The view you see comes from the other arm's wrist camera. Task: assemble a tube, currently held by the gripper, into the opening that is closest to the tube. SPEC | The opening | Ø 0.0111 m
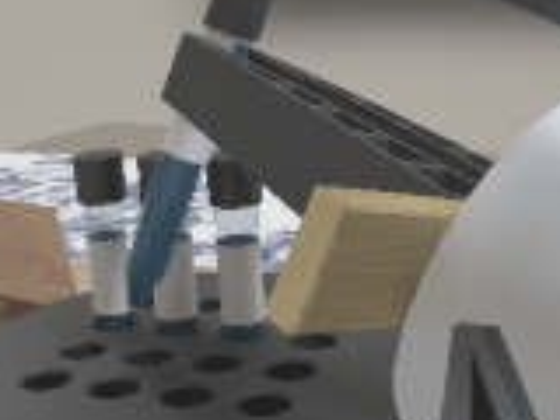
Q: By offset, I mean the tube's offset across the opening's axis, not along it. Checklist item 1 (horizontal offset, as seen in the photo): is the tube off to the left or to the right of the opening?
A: Left

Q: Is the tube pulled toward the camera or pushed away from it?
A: pushed

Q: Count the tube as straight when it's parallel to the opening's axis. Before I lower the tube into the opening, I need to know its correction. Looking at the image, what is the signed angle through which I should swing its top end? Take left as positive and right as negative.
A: 23°

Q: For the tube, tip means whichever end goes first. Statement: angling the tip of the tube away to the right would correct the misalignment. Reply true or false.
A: true

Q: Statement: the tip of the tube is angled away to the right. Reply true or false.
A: false

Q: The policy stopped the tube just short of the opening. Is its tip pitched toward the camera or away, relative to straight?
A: Its tip is pitched away from the camera.
